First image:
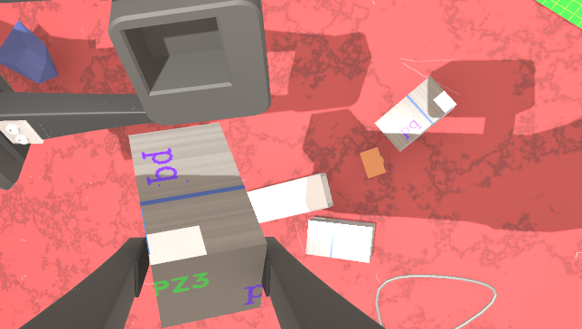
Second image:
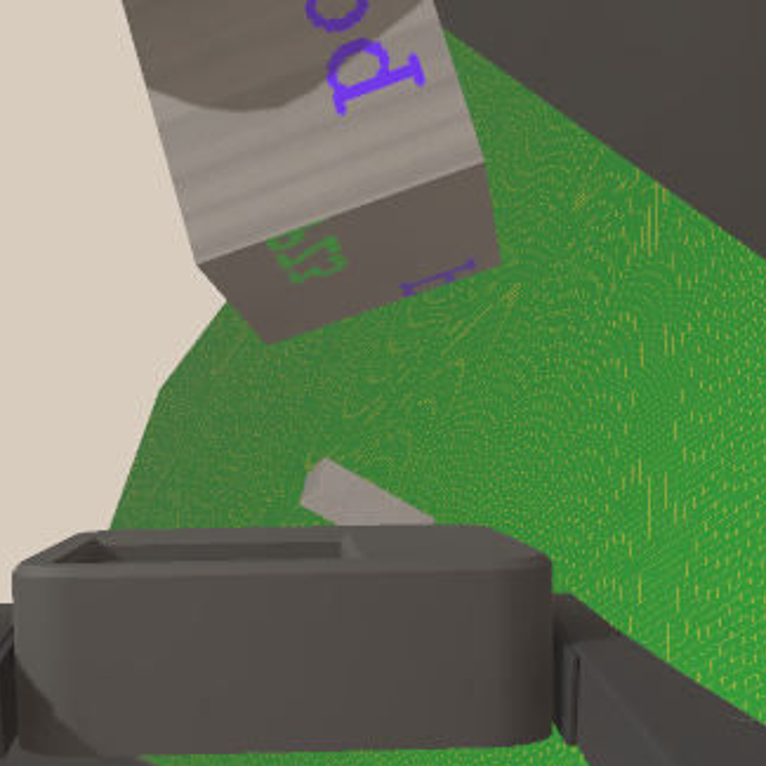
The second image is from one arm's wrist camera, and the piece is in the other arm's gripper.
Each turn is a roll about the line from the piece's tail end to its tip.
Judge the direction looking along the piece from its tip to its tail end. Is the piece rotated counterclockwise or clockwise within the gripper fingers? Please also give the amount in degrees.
clockwise, 2 degrees
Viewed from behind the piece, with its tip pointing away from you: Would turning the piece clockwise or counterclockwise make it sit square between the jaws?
clockwise
